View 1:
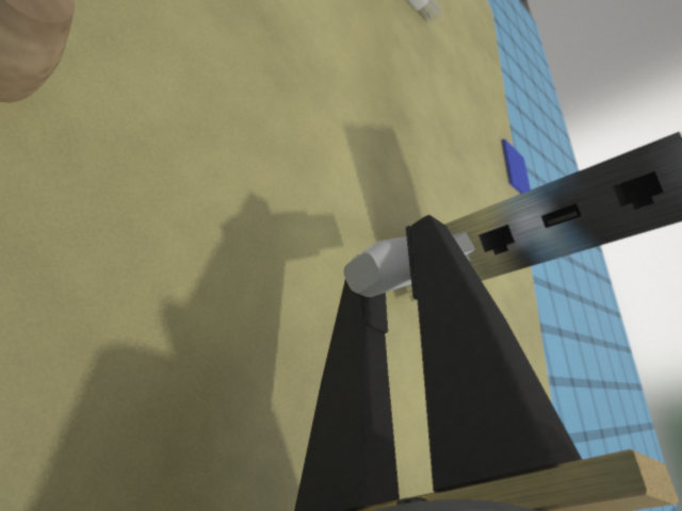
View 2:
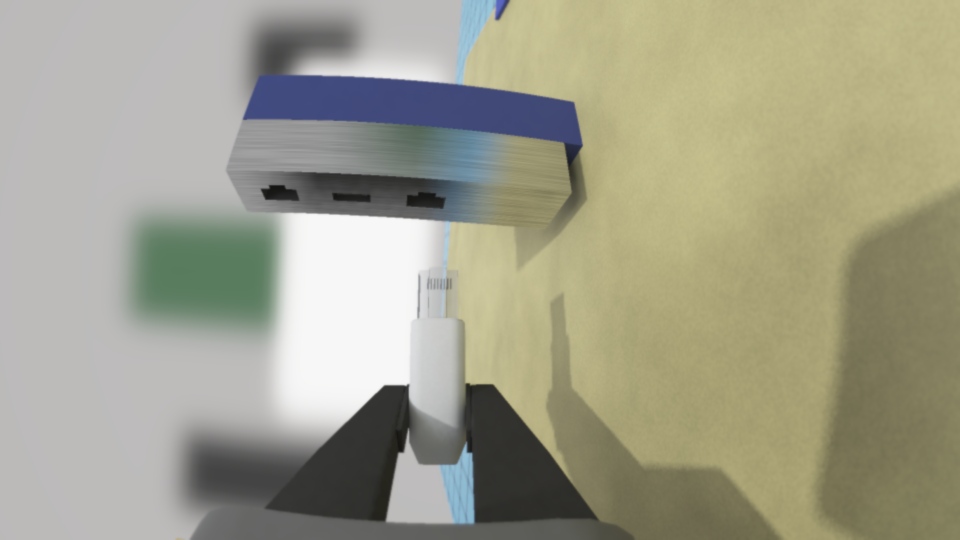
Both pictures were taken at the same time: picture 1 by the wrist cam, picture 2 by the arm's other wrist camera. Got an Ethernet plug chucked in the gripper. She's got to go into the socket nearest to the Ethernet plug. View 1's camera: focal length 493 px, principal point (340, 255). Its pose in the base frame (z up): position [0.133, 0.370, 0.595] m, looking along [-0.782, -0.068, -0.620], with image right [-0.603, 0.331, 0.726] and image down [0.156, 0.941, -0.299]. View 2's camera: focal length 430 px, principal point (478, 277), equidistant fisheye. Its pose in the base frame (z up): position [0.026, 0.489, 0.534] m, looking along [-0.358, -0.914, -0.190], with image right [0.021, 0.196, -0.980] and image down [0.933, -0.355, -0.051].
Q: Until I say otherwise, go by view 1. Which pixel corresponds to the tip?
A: (457, 249)
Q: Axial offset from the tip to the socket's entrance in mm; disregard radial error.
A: 23.7 mm
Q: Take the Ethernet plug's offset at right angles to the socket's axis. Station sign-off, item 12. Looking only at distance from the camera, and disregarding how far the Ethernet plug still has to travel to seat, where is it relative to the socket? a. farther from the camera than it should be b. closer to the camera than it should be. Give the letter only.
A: a
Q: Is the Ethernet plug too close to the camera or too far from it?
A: Too far
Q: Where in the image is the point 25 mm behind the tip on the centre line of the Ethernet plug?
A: (420, 258)
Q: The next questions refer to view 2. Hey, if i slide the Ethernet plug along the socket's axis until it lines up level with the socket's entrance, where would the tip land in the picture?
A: (440, 204)
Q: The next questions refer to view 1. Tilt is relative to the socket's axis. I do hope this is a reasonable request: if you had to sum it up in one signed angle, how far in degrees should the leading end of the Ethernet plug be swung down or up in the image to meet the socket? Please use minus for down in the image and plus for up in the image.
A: +2°
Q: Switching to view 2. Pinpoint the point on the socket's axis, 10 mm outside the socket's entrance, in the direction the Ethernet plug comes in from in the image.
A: (424, 229)
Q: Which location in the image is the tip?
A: (438, 273)
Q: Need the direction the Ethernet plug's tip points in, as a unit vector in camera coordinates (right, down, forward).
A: [-0.01, -0.95, 0.32]
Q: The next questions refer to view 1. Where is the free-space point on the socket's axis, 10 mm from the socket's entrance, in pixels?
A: (486, 242)
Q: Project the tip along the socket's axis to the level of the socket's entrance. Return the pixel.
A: (483, 239)
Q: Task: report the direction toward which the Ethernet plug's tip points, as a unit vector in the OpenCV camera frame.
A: [0.62, -0.12, 0.78]
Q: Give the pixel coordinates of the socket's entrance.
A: (496, 238)
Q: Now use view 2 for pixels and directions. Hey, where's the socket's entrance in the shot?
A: (425, 202)
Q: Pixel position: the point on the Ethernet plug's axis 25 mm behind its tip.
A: (437, 356)
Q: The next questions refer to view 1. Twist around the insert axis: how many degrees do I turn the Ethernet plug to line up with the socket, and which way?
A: 10°, clockwise
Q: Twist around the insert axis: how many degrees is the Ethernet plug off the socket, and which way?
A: 10°, counterclockwise
